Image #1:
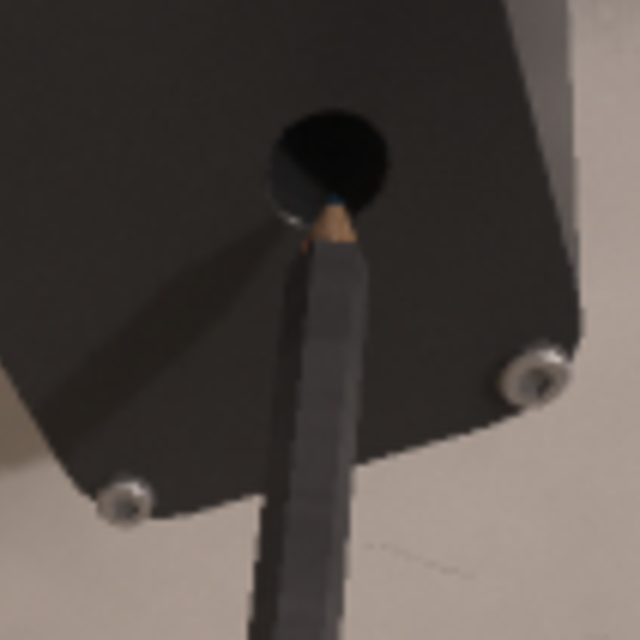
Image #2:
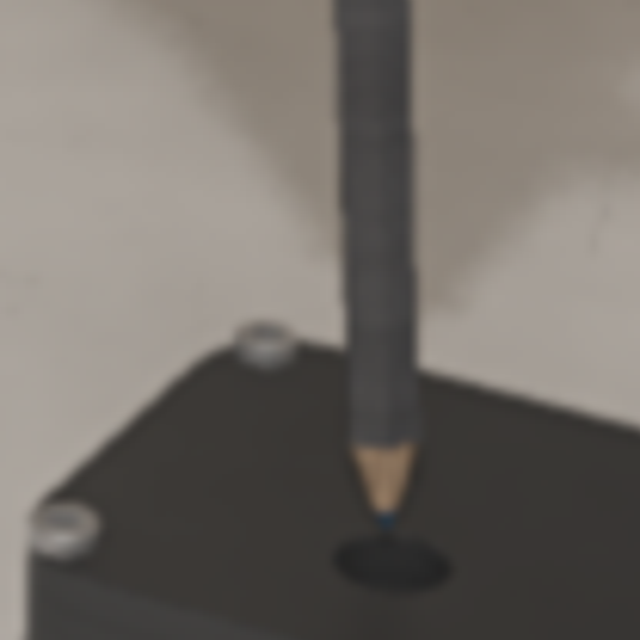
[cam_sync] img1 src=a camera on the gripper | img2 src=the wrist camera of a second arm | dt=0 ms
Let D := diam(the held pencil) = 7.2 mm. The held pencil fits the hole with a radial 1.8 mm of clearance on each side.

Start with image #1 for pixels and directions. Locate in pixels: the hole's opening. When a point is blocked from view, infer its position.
(326, 171)
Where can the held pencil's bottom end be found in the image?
(334, 197)
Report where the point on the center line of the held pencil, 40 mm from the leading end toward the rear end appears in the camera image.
(302, 547)
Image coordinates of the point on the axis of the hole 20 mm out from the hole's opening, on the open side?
(310, 300)
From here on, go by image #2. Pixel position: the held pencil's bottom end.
(386, 528)
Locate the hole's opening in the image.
(393, 561)
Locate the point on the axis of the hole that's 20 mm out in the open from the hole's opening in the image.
(414, 368)
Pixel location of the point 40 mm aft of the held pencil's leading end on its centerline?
(374, 101)
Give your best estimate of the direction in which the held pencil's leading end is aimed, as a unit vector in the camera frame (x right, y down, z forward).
[0.05, 0.88, 0.48]
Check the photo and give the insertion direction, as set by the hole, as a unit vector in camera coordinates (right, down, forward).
[-0.07, 0.82, 0.57]
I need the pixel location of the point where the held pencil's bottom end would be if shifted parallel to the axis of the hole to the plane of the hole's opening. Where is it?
(382, 563)
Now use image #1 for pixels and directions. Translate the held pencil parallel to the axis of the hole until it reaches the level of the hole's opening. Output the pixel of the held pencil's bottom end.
(336, 175)
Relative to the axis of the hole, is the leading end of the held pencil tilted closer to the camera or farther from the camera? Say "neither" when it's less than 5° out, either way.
Closer
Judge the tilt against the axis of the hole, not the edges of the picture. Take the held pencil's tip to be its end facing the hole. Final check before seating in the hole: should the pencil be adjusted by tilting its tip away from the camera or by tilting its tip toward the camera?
It should be adjusted by tilting its tip 9° away from the camera.
